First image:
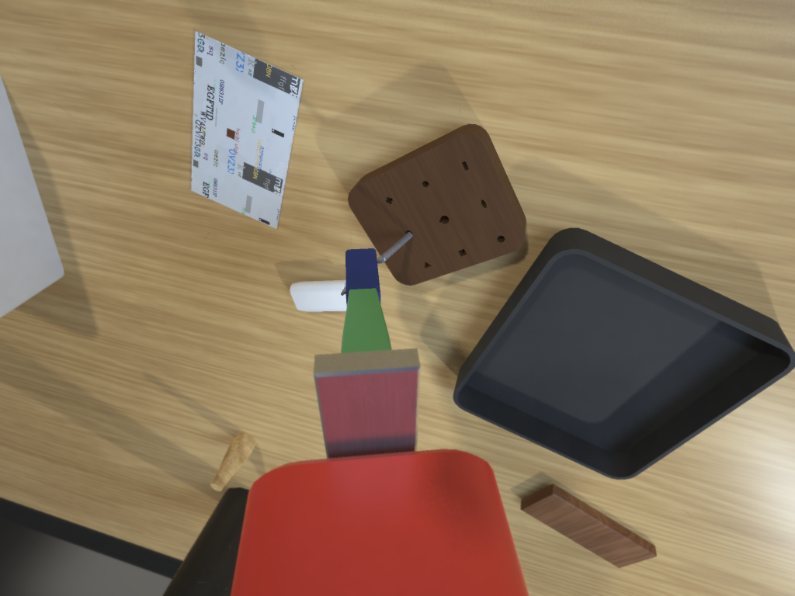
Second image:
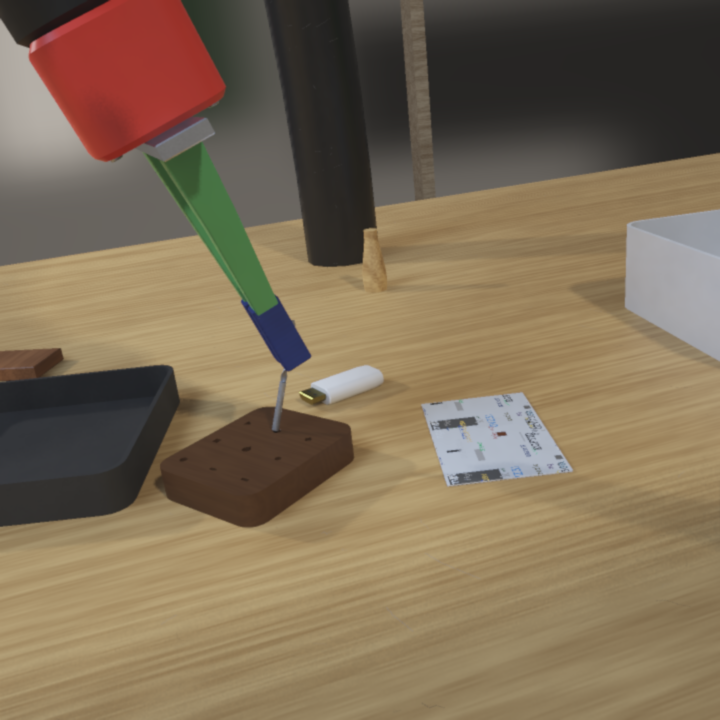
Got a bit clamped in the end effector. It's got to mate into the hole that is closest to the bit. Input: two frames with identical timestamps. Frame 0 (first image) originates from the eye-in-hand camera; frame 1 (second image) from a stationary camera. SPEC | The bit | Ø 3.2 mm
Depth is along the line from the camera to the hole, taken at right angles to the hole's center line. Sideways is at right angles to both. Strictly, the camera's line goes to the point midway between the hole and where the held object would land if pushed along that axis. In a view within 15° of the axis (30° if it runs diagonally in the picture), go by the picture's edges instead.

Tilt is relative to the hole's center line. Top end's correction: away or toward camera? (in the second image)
toward
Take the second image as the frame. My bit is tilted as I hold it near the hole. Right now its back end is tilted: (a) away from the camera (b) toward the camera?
a
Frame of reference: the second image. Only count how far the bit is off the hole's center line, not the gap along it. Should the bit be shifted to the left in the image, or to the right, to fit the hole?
It should be shifted to the right.
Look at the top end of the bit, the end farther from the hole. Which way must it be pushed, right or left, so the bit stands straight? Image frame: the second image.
Left
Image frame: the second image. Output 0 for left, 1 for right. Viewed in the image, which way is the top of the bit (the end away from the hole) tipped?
1
